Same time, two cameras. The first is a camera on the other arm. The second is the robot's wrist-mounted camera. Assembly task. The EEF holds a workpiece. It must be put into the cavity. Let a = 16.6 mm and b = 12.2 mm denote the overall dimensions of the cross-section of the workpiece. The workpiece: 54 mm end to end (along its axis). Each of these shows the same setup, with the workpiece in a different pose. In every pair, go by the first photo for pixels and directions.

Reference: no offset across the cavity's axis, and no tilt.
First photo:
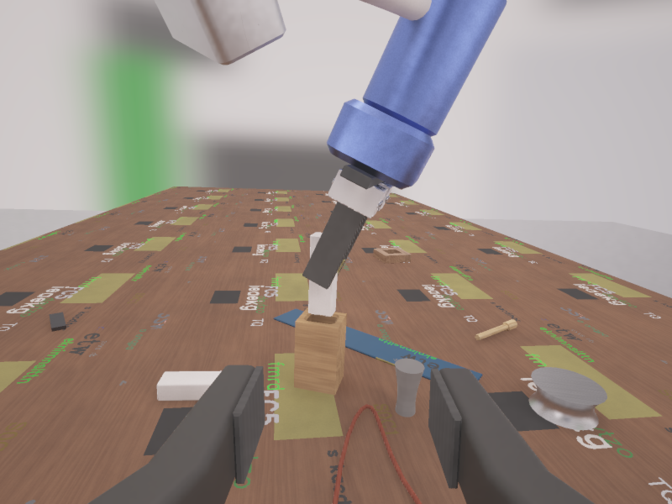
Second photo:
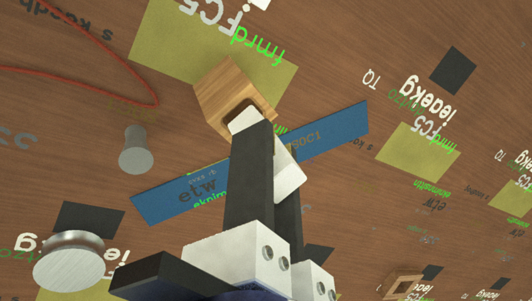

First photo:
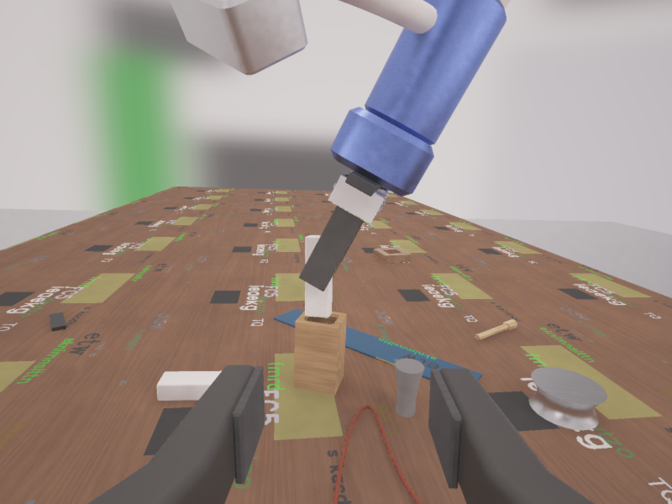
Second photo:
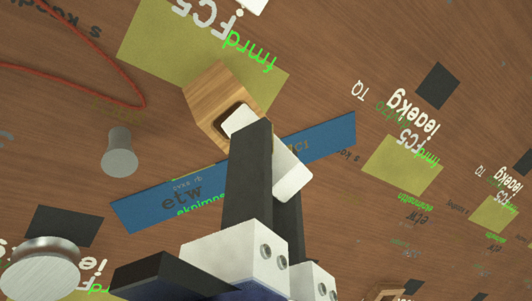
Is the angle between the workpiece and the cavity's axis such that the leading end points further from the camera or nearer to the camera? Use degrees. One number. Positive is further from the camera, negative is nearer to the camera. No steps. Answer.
-7
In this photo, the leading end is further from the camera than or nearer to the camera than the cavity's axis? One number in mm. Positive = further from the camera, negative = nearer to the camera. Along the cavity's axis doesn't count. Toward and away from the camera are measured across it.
0

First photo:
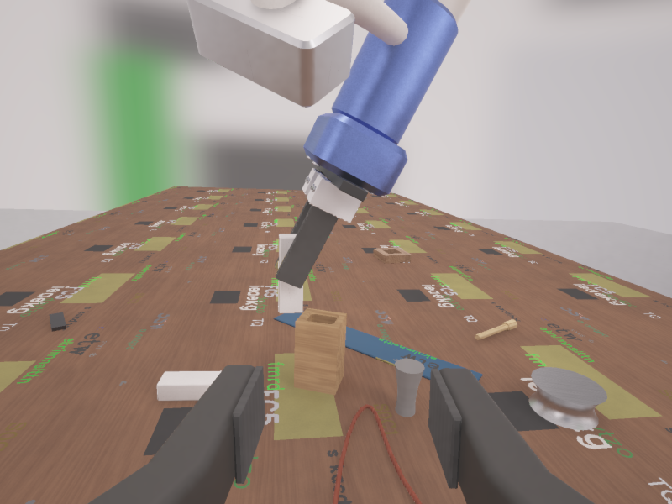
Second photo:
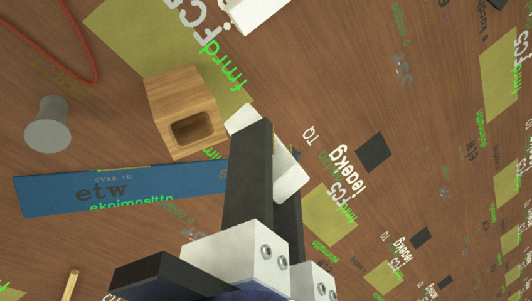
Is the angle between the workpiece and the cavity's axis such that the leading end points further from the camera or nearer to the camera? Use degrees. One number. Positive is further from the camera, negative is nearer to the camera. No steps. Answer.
0
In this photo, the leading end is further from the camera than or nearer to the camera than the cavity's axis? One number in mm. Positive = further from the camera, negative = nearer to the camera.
12

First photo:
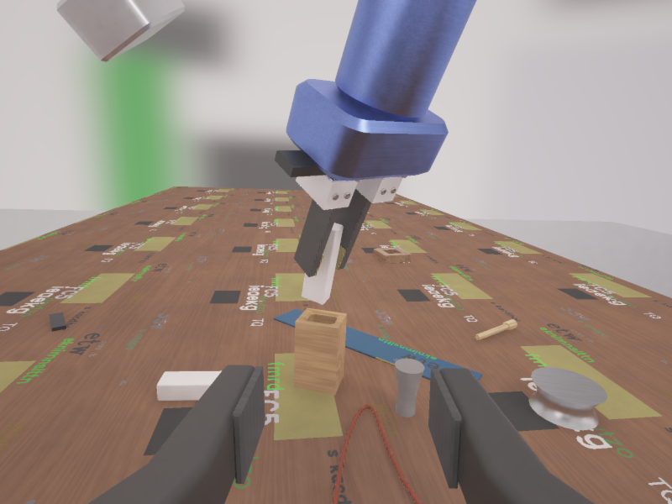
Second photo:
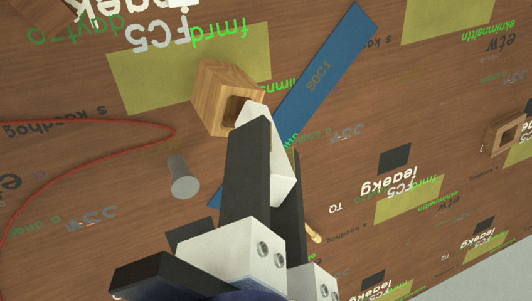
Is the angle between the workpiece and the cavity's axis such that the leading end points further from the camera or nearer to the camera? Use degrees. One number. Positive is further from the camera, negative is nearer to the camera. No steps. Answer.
11
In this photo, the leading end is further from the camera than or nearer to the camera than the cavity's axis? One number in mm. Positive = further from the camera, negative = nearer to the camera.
2

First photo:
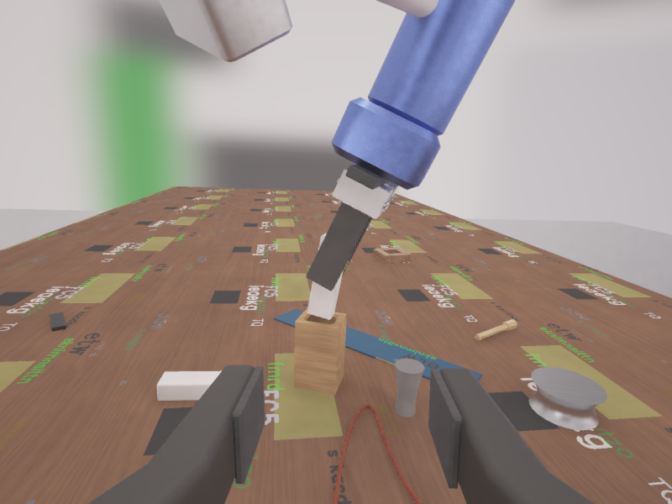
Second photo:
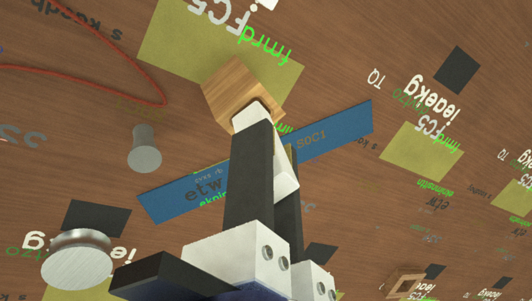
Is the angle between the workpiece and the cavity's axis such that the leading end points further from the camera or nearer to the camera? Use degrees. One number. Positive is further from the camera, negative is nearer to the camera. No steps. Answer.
2
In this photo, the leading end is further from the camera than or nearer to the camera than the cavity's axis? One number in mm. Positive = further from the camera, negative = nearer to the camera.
-3

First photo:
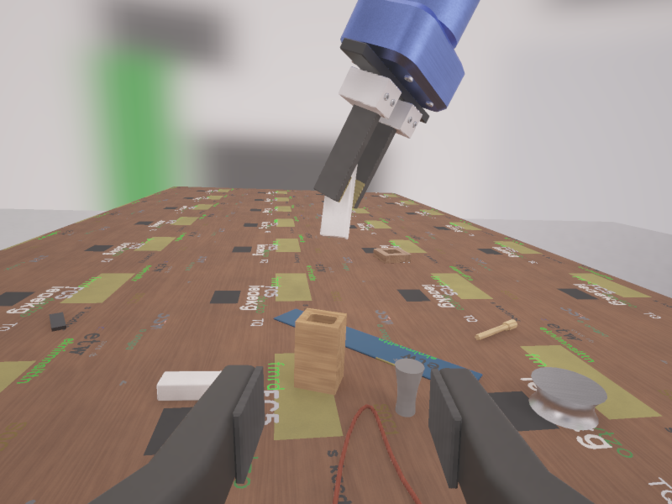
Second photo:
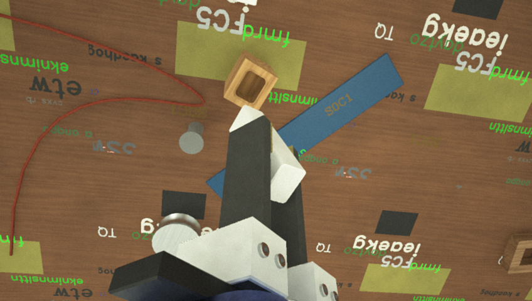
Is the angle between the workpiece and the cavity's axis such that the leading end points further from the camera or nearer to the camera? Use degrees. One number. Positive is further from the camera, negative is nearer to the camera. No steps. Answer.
-16
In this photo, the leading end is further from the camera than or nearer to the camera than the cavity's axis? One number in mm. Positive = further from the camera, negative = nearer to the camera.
-4
